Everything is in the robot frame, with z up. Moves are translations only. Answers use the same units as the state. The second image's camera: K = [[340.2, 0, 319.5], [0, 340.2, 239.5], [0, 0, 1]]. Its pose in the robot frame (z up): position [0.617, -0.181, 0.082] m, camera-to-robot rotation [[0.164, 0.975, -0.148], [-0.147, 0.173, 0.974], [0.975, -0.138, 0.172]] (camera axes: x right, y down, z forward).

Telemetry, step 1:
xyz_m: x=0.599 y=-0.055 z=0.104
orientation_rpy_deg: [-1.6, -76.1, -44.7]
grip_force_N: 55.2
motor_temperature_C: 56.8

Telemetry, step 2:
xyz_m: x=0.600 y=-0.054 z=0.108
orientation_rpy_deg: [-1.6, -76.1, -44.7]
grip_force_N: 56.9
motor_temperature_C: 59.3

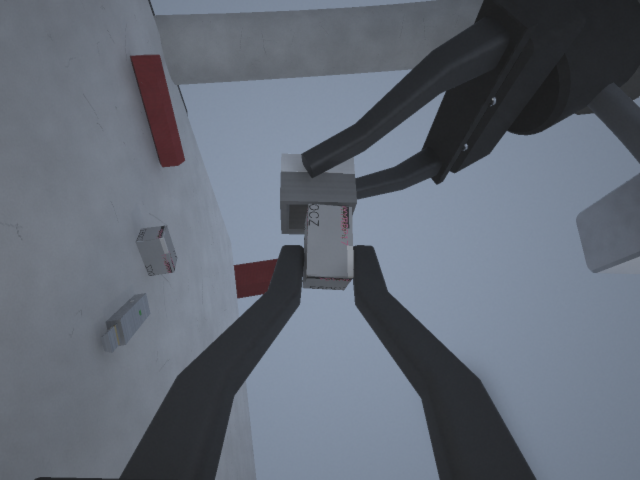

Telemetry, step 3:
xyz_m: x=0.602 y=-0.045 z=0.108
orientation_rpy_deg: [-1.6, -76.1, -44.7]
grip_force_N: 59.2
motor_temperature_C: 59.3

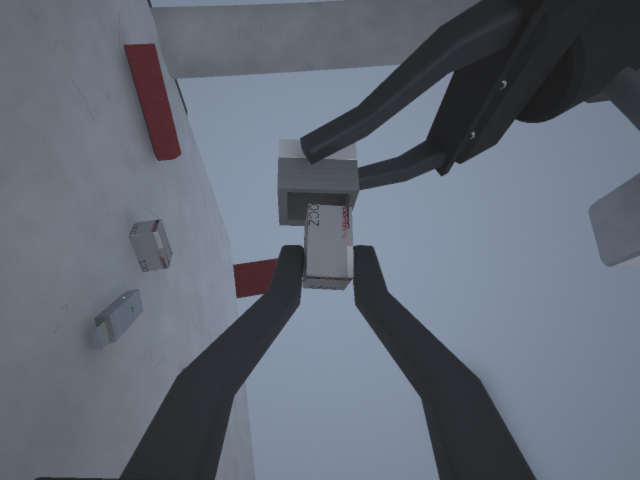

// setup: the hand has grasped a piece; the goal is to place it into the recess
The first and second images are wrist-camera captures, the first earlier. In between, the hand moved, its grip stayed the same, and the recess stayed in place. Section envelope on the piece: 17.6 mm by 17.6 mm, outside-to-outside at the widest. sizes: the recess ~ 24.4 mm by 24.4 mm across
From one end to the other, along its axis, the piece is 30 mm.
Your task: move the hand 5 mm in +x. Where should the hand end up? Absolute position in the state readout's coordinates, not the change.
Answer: x=0.607 y=-0.045 z=0.108

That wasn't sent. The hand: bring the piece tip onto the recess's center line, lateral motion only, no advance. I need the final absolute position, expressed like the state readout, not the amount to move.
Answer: x=0.601 y=-0.045 z=0.103
